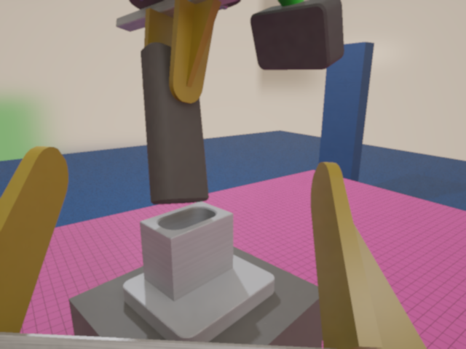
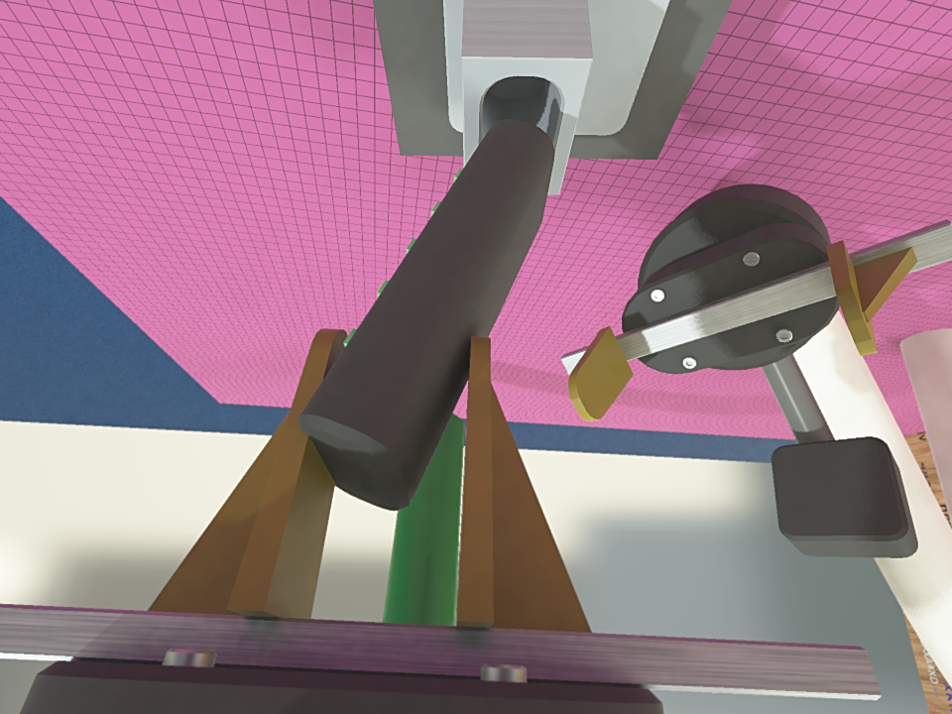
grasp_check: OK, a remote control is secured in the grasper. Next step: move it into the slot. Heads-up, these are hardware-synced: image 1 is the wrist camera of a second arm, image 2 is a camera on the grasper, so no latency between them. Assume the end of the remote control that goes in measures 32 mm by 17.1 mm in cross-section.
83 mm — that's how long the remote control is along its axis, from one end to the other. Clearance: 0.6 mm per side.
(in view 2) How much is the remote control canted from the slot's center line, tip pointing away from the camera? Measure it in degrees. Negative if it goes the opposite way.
15
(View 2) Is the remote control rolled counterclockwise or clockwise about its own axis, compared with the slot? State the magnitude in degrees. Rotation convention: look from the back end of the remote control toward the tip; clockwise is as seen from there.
1 degree counterclockwise
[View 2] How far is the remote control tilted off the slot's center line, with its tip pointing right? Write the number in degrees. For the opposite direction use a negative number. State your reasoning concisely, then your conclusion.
Tip at [517, 179]
50 mm back along its center line: [436, 325]
If it were straight, that would be at [520, 366]
The difference has a component of 78.7 px left
At about 4.82 px/mm, that's 78.7 / 4.82 = 16.3 mm
Its back end leans asin(16.3 / 50) = 19° that way, so its tip points right
So: 19
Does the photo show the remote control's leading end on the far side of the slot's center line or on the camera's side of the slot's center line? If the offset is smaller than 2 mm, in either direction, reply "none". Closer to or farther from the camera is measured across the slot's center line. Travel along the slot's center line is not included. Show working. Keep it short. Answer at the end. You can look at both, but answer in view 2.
View 2: tip at [517, 179], slot at [518, 137]
View 1: tip at [181, 202], slot at [187, 217]
Let g be the gap along the axis, d the offset away from view 2's camera, and s the offset to the right in view 2
s ≈ -0.5 mm
In view 2 it looks 9.5 mm out along the axis: 0.71 g + 0.71 d = 9.5
In view 1 it looks 7.7 mm out along the axis: 0.92 g - 0.27 d - 0.29 s = 7.7
Solving: g = 9.4 mm, d = 4.0 mm
So: Far side
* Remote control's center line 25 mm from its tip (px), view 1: [177, 156]
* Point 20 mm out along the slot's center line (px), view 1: [186, 181]
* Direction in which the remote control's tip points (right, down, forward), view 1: [0.10, 0.99, -0.13]
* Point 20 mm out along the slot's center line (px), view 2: [519, 203]
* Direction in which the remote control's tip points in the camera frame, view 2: [0.37, -0.77, 0.52]
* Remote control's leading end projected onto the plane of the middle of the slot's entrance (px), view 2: [516, 150]
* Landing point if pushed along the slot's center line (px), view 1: [181, 219]
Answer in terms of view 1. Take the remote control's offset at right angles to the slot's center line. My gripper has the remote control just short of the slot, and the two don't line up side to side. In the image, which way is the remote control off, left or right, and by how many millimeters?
Left, 3.3 mm
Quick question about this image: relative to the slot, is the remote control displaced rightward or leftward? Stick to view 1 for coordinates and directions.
It's displaced leftward.
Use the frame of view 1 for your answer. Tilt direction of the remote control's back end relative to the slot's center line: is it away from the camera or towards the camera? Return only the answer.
Away
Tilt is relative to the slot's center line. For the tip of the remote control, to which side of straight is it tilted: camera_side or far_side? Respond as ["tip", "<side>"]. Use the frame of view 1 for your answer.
["tip", "camera_side"]
